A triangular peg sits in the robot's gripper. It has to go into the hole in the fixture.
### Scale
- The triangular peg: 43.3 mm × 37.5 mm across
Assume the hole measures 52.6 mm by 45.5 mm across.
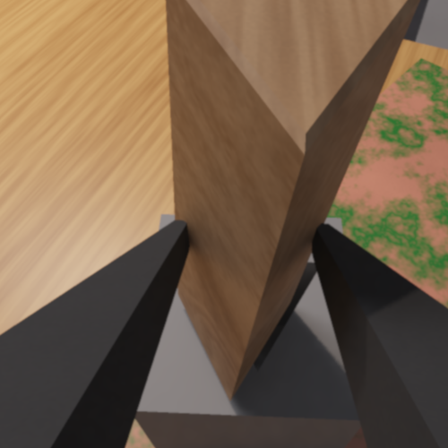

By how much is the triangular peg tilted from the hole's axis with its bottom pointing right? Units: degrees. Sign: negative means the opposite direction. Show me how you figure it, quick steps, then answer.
Bottom at [232, 331]
50 mm back along its center line: [245, 269]
If it were straight, that would be at [229, 261]
The difference has a component of 16.3 px right
At about 3.47 px/mm, that's 16.3 / 3.47 = 4.7 mm
Its top leans asin(4.7 / 50) = 5° that way, so its bottom points left
Answer: -5

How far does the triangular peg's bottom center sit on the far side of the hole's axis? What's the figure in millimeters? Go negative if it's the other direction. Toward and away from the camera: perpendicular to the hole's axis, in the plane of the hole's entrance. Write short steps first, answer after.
Bottom at [232, 331], hole at [258, 294]
Gap along the axis ≈ 2.5 mm
Pushed straight in, it lands at [232, 333]
Its miss has a component of 39.9 px toward the camera
Scale that way ≈ 2.43 px/mm
Offset = 39.9 / 2.43 = 16.4 mm
Answer: -16.4

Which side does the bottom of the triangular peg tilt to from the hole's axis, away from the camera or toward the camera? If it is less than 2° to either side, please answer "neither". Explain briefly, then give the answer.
Bottom at [232, 331]
50 mm back along its center line: [245, 269]
If it were straight, that would be at [229, 261]
The difference has a component of 7.2 px toward the camera
At about 3.03 px/mm, that's 7.2 / 3.03 = 2.4 mm
Its top leans asin(2.4 / 50) = 3° that way, so its bottom points away from the camera
Answer: Away
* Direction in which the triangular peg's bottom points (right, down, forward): [-0.06, 0.58, 0.81]
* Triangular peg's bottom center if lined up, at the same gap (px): [258, 291]
